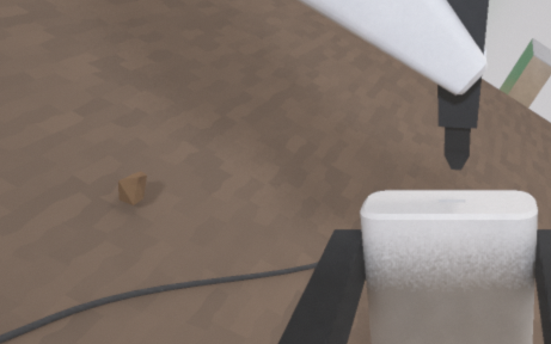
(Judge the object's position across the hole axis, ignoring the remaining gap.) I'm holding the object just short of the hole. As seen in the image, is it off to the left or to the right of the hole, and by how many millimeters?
To the right, 1.0 mm
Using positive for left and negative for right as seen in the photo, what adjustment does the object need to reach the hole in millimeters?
+1.0 mm
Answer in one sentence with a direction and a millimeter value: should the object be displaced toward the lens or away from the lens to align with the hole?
It should be displaced 4.5 mm toward the lens.
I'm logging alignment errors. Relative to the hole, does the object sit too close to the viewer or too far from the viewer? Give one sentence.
It sits too far from the viewer.
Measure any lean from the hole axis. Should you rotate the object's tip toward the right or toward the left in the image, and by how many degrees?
Toward the right, 3°
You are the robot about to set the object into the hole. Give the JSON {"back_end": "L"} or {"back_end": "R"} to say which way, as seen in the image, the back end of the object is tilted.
{"back_end": "R"}
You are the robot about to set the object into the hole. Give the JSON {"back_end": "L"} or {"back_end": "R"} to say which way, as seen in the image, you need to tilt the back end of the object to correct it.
{"back_end": "L"}
